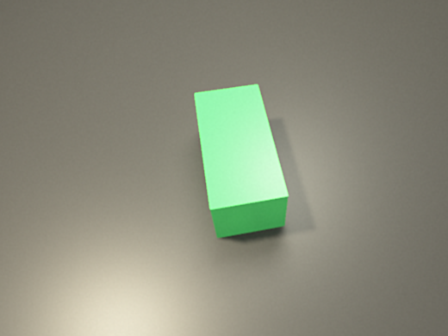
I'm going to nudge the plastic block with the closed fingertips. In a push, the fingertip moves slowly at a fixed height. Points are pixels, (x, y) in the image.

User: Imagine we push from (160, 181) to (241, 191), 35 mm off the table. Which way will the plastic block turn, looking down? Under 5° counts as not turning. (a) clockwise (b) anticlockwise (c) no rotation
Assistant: b
